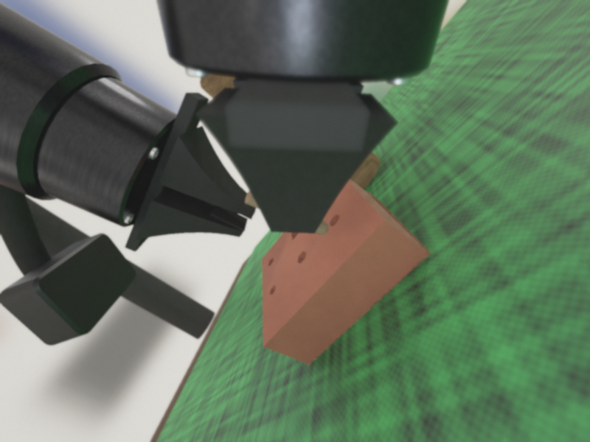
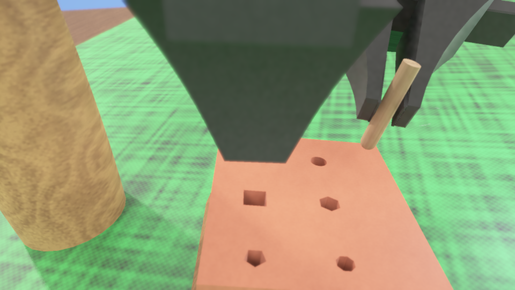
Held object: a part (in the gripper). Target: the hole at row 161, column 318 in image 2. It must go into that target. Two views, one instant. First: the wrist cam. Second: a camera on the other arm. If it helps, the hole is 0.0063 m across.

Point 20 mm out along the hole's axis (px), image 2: [329, 114]
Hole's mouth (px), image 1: [334, 220]
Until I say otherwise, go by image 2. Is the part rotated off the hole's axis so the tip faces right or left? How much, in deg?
Left, 10.2°
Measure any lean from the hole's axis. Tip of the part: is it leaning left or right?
Left.
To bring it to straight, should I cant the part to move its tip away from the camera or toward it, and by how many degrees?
Tip toward the camera, 1.9°
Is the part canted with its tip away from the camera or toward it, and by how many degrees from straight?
Tip away from the camera, 1.9°
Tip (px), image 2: [365, 147]
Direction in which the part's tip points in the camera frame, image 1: [0.81, 0.35, 0.47]
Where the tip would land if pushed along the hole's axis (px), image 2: [359, 166]
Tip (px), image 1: [326, 230]
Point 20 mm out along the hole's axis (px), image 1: [300, 197]
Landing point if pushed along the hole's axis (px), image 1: [341, 240]
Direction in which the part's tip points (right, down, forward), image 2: [-0.26, 0.77, 0.58]
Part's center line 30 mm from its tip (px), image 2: [405, 75]
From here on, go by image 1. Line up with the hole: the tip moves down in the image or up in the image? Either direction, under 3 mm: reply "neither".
Up
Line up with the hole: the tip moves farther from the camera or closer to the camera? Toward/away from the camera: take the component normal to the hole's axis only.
Farther
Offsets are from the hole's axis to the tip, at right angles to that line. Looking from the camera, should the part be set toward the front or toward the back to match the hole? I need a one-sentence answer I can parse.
It should be set toward the back.
